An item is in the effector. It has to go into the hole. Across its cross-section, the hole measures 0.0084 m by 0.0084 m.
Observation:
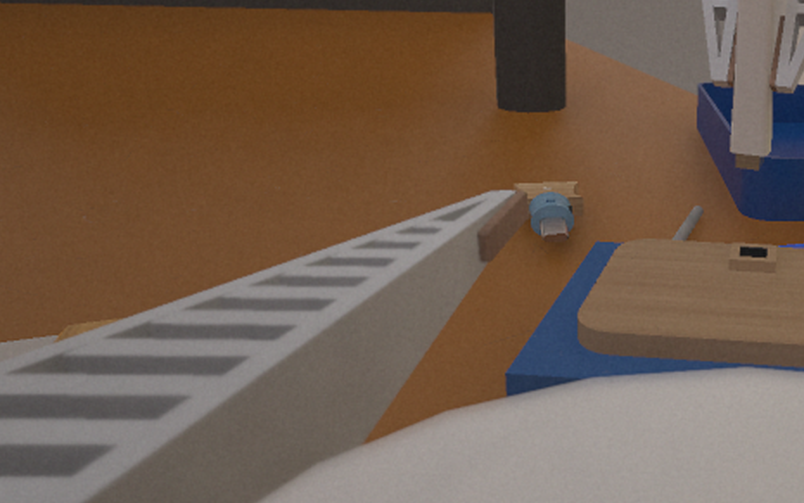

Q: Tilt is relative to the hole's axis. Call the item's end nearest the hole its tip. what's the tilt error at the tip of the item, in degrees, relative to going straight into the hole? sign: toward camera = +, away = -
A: -6.5°

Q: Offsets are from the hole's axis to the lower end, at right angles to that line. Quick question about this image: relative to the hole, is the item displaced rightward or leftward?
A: It's displaced leftward.

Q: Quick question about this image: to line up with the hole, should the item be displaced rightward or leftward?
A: It should be displaced rightward.

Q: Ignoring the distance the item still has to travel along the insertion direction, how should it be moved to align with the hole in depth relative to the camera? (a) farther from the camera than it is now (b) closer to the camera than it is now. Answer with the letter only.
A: b

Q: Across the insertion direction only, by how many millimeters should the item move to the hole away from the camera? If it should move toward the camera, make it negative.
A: -2.4 mm
